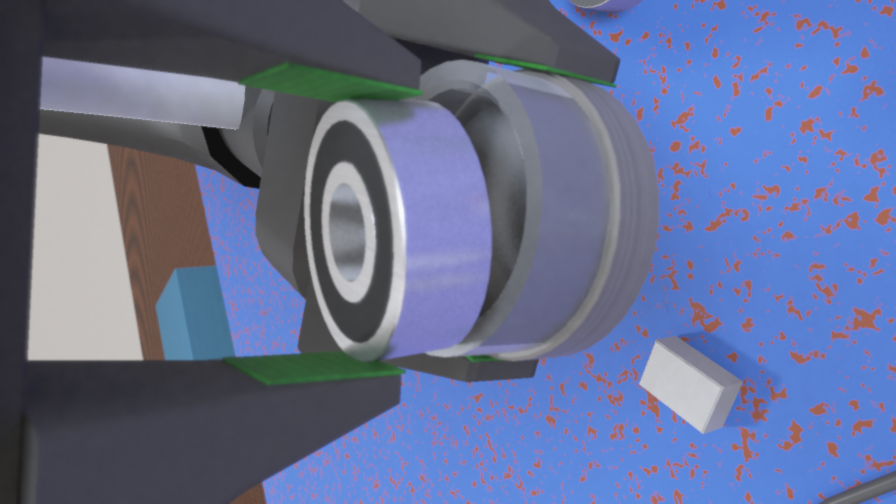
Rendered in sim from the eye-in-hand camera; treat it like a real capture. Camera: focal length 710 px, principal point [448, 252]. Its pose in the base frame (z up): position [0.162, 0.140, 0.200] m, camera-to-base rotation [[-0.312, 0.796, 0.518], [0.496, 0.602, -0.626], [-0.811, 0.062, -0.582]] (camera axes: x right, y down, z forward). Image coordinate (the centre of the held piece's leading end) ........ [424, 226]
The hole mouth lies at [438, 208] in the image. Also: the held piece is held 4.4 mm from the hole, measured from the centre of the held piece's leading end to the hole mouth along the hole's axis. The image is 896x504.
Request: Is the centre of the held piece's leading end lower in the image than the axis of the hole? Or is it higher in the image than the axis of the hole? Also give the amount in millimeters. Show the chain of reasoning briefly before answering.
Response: Leading end at [424, 226], hole at [438, 208]
Gap along the axis ≈ 4.4 mm
Pushed straight in, it lands at [445, 228]
Its miss has a component of 18.6 px down in the image
Scale that way ≈ 5.87 px/mm
Offset = 18.6 / 5.87 = 3.2 mm
=> lower, 3.2 mm
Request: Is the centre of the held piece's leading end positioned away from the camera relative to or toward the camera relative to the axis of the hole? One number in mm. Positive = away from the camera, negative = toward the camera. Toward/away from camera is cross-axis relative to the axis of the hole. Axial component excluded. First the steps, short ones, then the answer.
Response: Leading end at [424, 226], hole at [438, 208]
Gap along the axis ≈ 4.4 mm
Pushed straight in, it lands at [445, 228]
Its miss has a component of 8.7 px toward the camera
Scale that way ≈ 3.48 px/mm
Offset = 8.7 / 3.48 = 2.5 mm
=> -2.5
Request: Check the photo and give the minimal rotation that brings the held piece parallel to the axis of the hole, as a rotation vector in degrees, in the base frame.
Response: [-2, -10, -1]
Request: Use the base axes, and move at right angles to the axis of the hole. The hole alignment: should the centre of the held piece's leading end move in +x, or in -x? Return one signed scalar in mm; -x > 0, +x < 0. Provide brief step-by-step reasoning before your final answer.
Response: Move down in the image ≈ -3.2 mm, along [0.84, 0.53, 0.10]
Move away from the camera ≈ 2.5 mm, along [0.53, -0.85, 0.02]
x: -3.2 × 0.84 + 2.5 × 0.53 = -1.4 mm
=> 1.4
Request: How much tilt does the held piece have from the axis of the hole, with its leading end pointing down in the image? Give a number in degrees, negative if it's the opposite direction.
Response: -8
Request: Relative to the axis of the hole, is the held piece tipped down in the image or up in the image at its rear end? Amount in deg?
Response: down, 8 degrees
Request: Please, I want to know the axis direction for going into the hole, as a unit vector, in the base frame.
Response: [0.09, 0.04, -0.99]
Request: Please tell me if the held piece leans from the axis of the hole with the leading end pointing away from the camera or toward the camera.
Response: toward
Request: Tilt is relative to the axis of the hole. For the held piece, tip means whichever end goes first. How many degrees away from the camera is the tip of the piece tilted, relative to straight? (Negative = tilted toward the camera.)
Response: -7°
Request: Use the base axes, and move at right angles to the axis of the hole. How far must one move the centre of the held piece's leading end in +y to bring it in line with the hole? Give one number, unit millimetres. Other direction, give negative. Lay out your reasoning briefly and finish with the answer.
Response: Move down in the image ≈ -3.2 mm, along [0.84, 0.53, 0.10]
Move away from the camera ≈ 2.5 mm, along [0.53, -0.85, 0.02]
y: -3.2 × 0.53 + 2.5 × -0.85 = -3.8 mm
=> -3.8
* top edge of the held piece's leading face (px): [419, 101]
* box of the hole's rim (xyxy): [375, 87, 520, 329]
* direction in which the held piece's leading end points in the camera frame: [0.87, -0.09, 0.49]
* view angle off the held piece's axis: 63 degrees
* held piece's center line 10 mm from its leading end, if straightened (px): [372, 223]
